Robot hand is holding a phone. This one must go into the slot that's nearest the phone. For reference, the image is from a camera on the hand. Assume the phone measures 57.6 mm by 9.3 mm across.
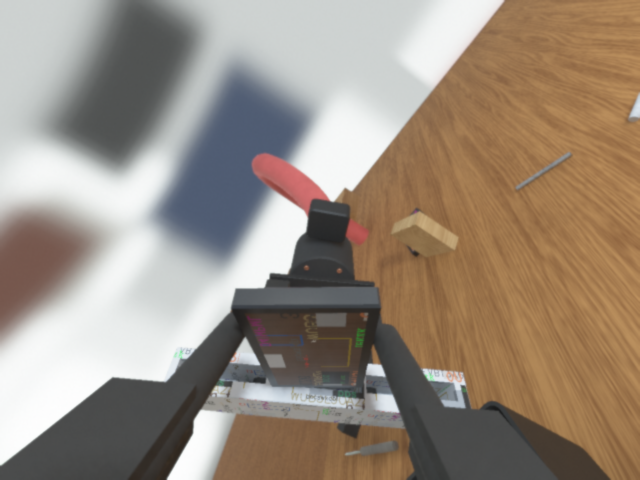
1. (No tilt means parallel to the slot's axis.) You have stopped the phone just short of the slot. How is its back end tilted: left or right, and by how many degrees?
Left, 6°

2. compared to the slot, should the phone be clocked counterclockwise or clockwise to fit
clockwise

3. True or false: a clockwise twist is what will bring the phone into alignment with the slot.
True

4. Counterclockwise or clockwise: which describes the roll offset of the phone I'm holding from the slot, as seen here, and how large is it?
Counterclockwise, 3°.

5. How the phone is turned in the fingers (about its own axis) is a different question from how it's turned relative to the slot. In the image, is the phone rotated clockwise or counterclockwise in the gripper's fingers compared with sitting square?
counterclockwise

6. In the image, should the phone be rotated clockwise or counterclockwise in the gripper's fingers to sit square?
clockwise

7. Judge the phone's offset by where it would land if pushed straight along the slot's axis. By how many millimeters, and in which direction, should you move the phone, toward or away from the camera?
1.1 mm away from the camera

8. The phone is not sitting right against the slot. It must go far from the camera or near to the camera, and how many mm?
Far from the camera, by 1.1 mm.
